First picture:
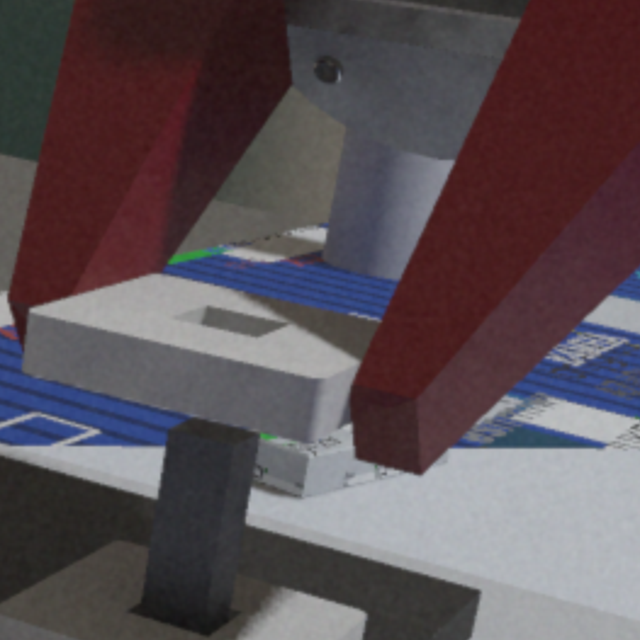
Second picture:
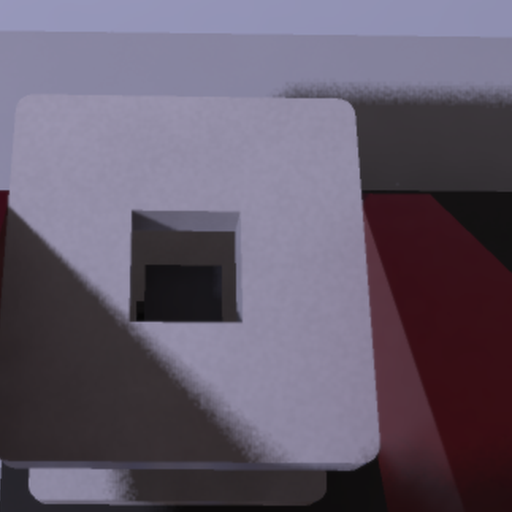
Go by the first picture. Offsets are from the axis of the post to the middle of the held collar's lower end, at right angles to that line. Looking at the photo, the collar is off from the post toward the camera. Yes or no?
Yes
